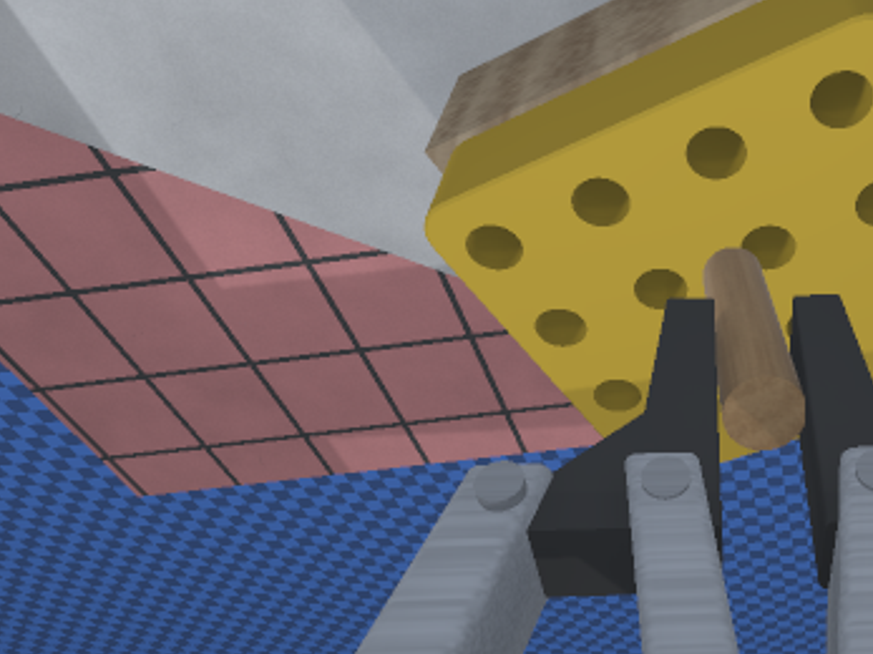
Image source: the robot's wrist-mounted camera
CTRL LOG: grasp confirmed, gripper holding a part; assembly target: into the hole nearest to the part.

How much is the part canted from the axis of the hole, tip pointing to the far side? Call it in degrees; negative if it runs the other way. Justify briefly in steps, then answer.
Tip at [732, 275]
30 mm back along its center line: [752, 361]
If it were straight, that would be at [742, 423]
The difference has a component of 52.0 px to the near side
At about 5.39 px/mm, that's 52.0 / 5.39 = 9.6 mm
Its back end leans asin(9.6 / 30) = 19° that way, so its tip points to the far side
Answer: 19

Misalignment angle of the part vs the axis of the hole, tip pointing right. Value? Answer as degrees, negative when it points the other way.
-3
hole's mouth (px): [716, 153]
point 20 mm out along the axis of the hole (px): [719, 214]
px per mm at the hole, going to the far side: 4.5
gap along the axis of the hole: 38.2 mm
